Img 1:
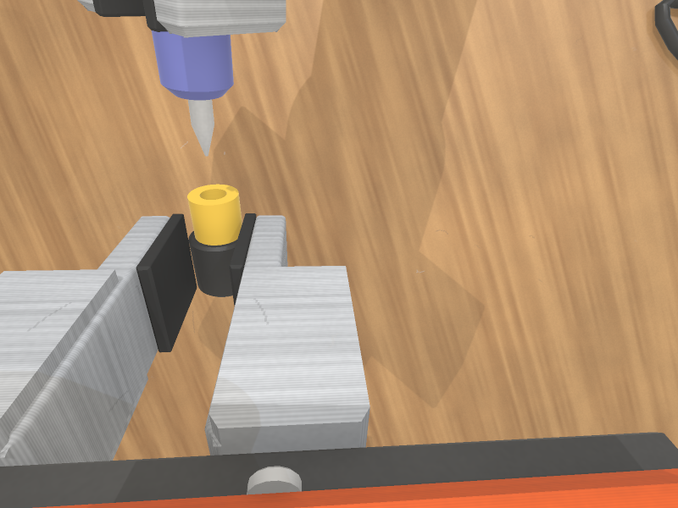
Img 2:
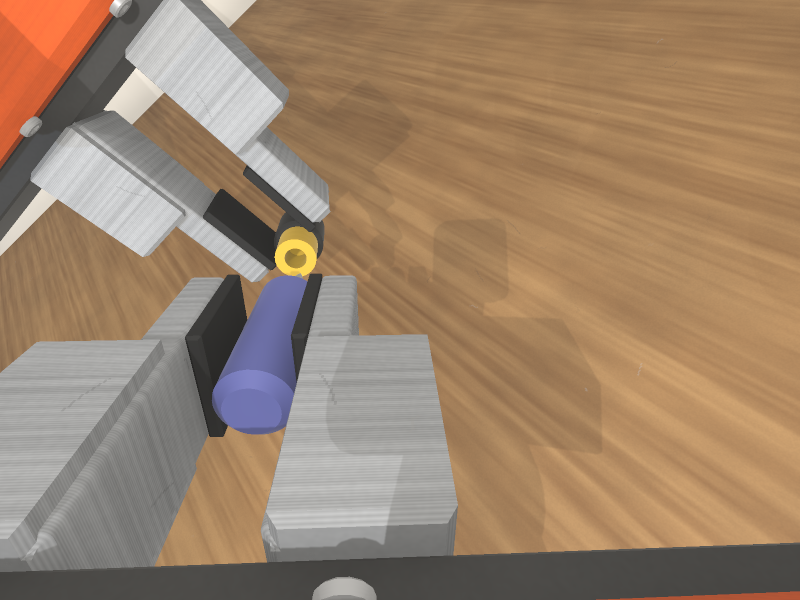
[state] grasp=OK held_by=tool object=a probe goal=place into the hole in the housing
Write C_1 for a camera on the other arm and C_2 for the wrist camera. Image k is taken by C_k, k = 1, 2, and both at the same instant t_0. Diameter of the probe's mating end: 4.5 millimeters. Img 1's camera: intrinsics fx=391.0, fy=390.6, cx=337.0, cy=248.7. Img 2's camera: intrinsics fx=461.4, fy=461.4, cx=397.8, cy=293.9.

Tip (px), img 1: (206, 155)
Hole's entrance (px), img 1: (213, 194)
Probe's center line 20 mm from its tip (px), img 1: (194, 51)
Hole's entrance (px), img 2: (295, 258)
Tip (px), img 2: (300, 274)
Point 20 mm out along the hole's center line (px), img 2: (288, 293)
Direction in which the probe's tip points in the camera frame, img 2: [-0.04, -0.46, 0.89]
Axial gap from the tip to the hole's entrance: 8.1 mm
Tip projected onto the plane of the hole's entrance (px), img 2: (302, 261)
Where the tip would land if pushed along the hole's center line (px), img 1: (212, 190)

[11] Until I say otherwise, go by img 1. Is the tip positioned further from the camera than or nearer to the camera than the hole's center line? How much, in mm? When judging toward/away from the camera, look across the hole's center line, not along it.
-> Further, 1.9 mm

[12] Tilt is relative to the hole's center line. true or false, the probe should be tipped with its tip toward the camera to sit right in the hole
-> true

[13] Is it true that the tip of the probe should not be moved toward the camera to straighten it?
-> No

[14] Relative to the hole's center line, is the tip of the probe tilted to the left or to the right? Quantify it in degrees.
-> Left, 1.8 degrees
